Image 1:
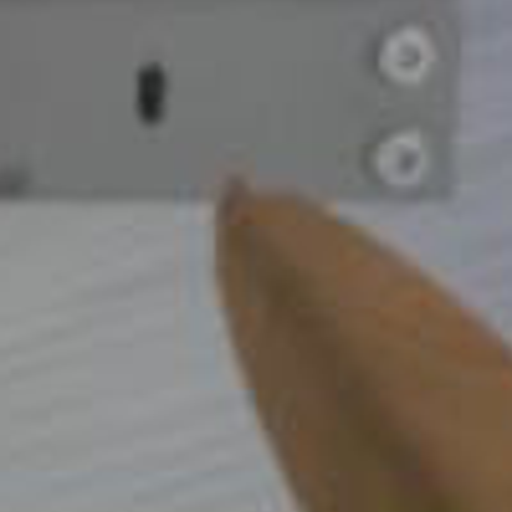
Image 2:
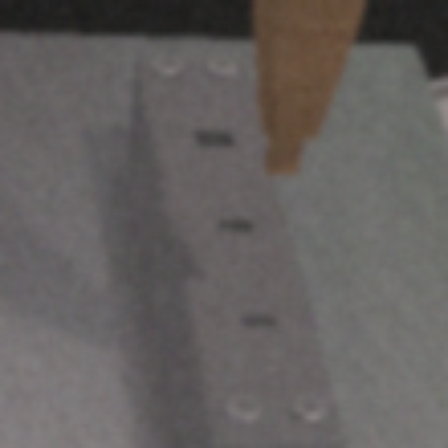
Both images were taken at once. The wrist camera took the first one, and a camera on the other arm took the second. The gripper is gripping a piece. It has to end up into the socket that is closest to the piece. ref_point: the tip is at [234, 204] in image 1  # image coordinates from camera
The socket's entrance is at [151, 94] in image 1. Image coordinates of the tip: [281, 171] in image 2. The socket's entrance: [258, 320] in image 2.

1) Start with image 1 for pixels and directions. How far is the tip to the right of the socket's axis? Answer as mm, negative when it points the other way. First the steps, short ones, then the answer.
Tip at [234, 204], socket at [151, 94]
Gap along the axis ≈ 23.1 mm
Pushed straight in, it lands at [151, 94]
Its miss has a component of 0.0 px to the right
Scale that way ≈ 11.48 px/mm
Offset = 0.0 / 11.48 = 0.0 mm
So: 0.0
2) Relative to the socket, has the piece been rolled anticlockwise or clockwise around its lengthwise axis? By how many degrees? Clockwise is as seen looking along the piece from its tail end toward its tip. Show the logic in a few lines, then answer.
Across its tip, its midline runs from [223, 204] to [246, 204]
Matched to the socket, that would run from [223, 204] to [246, 204]
So it's rolled about 0°
So: 0 deg
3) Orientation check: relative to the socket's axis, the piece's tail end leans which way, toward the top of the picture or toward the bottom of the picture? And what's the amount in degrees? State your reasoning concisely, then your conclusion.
Tip at [234, 204]
30 mm back along its center line: [384, 404]
If it were straight, that would be at [384, 404]
The difference has a component of 0.0 px toward the top of the picture
At about 15.37 px/mm, that's 0.0 / 15.37 = 0.0 mm
Its tail end leans asin(0.0 / 30) = 0° that way
So: 0 deg
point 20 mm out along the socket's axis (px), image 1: [222, 188]
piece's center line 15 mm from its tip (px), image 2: [297, 63]
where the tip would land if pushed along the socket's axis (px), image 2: [258, 320]
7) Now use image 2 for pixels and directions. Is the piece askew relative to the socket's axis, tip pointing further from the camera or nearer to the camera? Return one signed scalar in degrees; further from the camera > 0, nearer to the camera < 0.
0
